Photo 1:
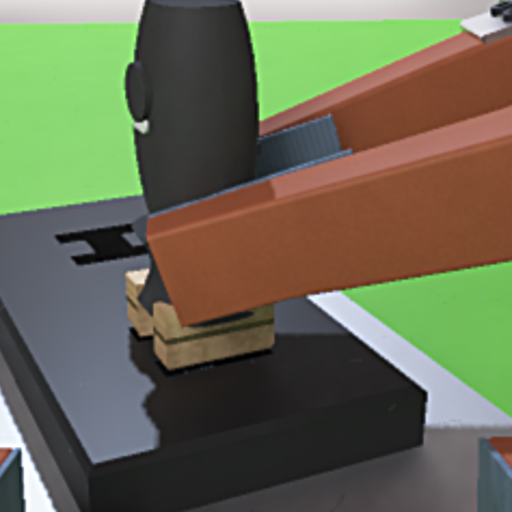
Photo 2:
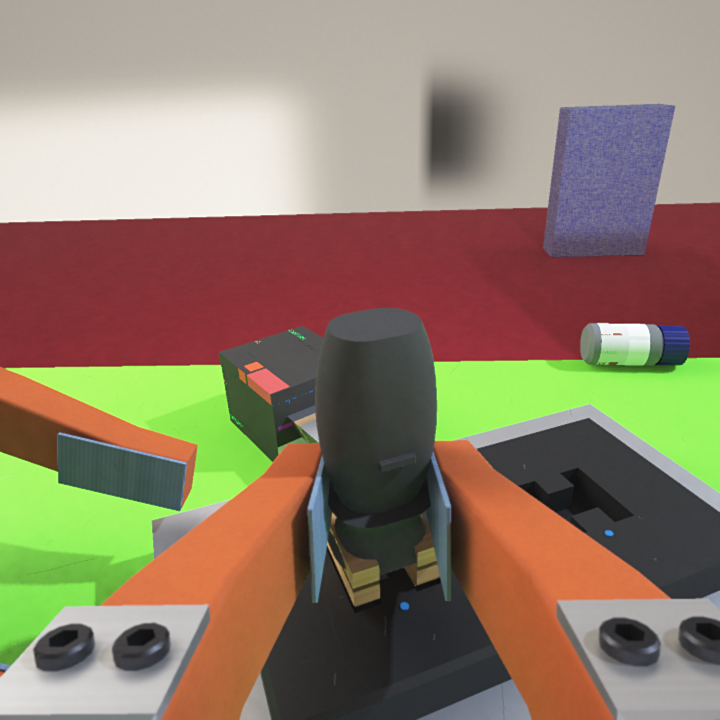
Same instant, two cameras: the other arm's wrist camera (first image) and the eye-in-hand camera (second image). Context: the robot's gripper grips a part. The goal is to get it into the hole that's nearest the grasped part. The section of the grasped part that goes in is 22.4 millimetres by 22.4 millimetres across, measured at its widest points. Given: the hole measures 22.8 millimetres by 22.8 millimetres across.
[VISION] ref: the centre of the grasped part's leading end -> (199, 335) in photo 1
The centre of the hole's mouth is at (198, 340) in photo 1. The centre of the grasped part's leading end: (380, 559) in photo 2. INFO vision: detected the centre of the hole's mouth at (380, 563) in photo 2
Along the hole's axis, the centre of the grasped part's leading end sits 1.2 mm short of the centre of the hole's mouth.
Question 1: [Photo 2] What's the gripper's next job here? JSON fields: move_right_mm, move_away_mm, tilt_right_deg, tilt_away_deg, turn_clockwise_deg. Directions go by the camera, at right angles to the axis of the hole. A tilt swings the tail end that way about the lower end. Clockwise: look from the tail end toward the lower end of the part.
{"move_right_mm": 0.1, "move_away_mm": 0.1, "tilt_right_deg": 0, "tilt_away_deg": 0, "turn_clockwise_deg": 0}
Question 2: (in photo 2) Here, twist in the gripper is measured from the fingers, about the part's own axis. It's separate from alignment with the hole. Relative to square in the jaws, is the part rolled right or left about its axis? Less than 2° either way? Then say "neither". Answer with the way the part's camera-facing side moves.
right
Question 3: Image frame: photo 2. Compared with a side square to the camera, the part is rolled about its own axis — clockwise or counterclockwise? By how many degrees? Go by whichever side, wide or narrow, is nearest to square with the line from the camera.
22° counterclockwise
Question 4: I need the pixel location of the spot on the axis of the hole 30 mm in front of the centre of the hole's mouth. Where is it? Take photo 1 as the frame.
(196, 199)
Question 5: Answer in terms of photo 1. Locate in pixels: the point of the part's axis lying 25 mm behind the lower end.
(196, 218)
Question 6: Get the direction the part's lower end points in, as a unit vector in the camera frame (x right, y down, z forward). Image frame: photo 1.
[0.01, 0.90, 0.43]
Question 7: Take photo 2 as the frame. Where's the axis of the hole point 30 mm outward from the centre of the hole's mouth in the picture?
(378, 468)
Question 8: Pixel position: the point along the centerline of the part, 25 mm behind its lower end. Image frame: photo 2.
(378, 482)
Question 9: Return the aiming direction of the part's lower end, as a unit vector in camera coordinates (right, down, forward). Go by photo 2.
[0.04, 0.88, 0.47]
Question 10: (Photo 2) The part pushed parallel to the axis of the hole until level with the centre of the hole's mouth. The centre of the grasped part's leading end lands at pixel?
(380, 563)
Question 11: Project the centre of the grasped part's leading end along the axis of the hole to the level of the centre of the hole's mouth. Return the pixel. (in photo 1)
(199, 340)
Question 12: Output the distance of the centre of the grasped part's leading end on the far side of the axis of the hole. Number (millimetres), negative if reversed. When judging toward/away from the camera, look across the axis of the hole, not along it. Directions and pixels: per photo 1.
0
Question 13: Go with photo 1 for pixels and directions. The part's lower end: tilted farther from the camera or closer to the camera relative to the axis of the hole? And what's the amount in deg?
0°
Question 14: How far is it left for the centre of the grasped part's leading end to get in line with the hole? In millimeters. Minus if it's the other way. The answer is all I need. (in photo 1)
0
